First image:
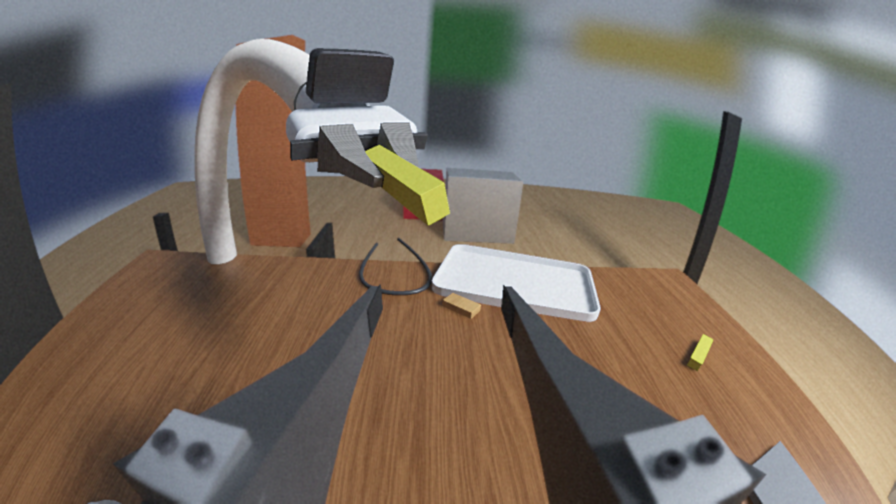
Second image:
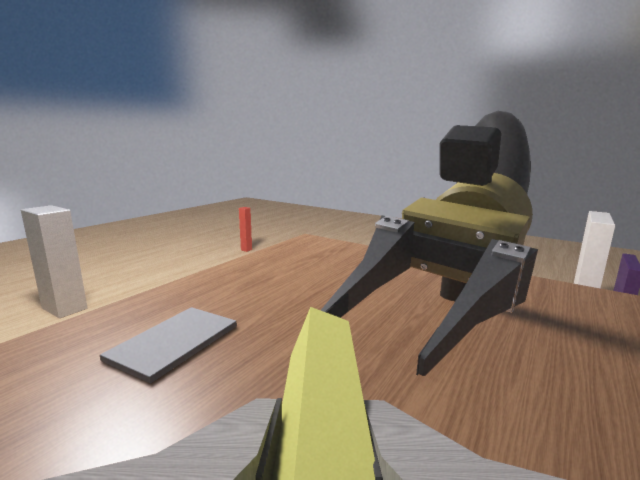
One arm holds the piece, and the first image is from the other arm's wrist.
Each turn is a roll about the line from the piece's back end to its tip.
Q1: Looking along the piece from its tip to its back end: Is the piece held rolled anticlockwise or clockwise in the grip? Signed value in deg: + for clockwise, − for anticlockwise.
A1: -20.6
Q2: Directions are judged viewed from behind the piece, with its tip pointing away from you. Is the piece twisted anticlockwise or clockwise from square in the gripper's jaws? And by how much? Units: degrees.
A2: clockwise, 20.6°
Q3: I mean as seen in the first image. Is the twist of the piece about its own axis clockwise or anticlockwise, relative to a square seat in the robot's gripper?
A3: anticlockwise
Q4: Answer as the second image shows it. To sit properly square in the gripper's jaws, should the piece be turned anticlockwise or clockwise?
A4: anticlockwise
